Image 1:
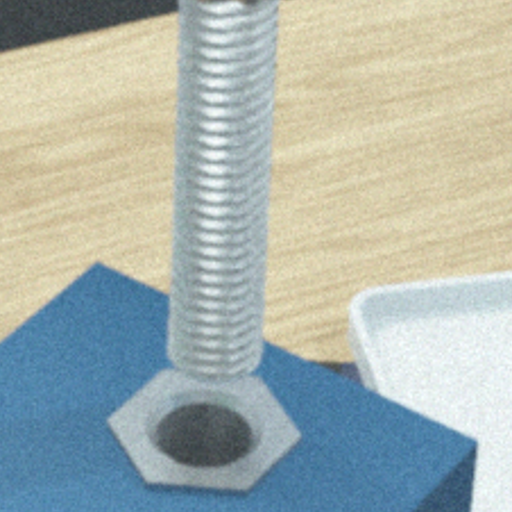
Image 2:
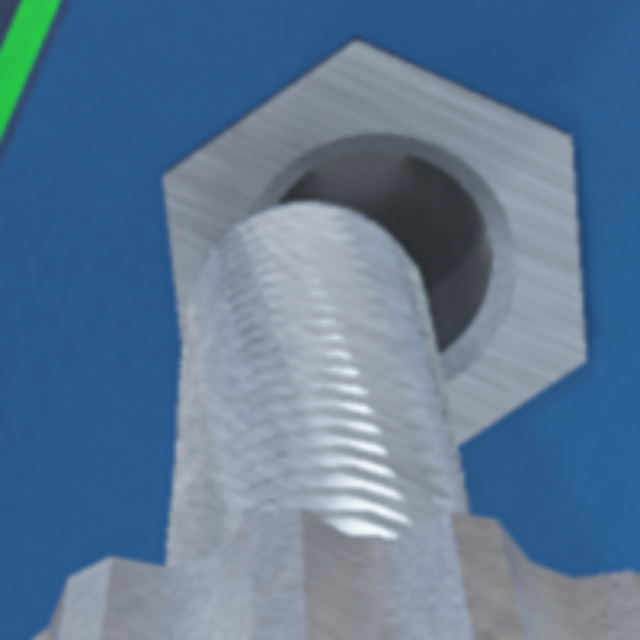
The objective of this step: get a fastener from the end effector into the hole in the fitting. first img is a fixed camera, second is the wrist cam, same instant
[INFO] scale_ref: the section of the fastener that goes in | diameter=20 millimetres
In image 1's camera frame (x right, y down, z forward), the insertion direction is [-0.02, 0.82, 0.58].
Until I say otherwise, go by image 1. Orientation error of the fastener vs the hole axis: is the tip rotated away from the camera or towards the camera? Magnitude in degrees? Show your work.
Tip at (215, 355)
50 mm back along its center line: (222, 162)
If it were straight, that would be at (222, 162)
The difference has a component of 0.0 px away from the camera
At about 3.0 px/mm, that's 0.0 / 3.0 = 0.0 mm
Its rear end leans asin(0.0 / 50) = 0° that way
=> 0°
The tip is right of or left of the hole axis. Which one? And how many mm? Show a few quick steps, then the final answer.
Tip at (215, 355), hole at (204, 428)
Gap along the axis ≈ 14.7 mm
Pushed straight in, it lands at (213, 408)
Its miss has a component of 8.1 px right
Scale that way ≈ 4.74 px/mm
Offset = 8.1 / 4.74 = 1.7 mm
=> 1.7 mm right
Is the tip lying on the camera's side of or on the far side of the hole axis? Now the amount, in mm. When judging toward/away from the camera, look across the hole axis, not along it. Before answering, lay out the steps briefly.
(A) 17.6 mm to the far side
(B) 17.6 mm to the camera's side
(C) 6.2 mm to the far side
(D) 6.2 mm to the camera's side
Image 1: tip at (215, 355), hole at (204, 428)
Image 2: tip at (307, 312), hole at (377, 269)
Let g be the gap along the axis, d the offset away from image 1's camera, and s the offset to the right in image 1
s ≈ 1.7 mm
In image 1 it looks 15.2 mm out along the axis: 0.75 g + 0.66 d = 15.2
In image 2 it looks -6.2 mm across the axis (right is positive): -1.0 d = -6.2
Solving: g = 14.8 mm, d = 6.2 mm
=> C
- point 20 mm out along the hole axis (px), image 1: (206, 354)
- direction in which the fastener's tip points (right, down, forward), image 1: [-0.02, 0.82, 0.58]
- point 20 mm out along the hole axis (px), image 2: (388, 340)
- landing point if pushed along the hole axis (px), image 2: (303, 262)
